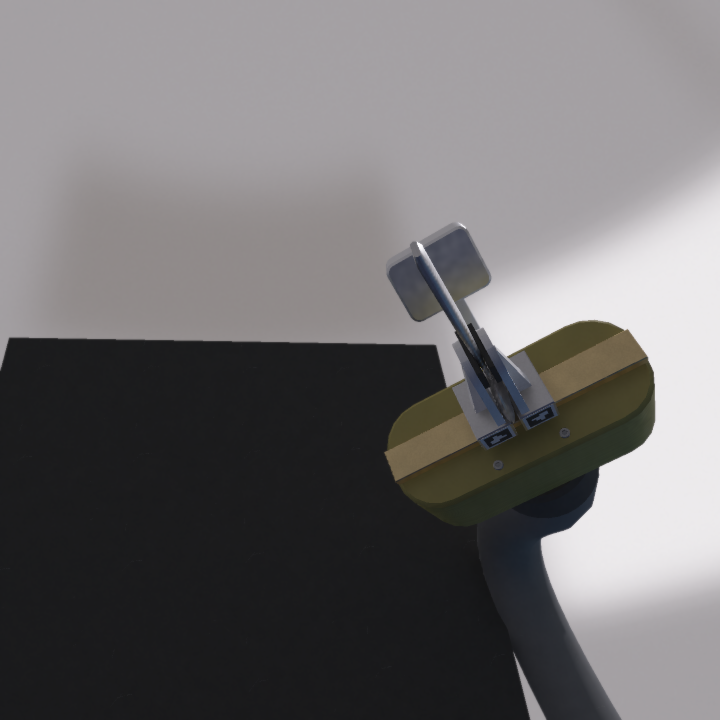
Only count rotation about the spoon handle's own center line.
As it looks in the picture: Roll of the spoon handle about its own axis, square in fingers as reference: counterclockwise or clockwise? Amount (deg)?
6 deg clockwise
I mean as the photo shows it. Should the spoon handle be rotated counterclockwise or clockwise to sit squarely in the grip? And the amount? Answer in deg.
6 deg counterclockwise
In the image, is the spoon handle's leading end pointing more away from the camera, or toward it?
Toward
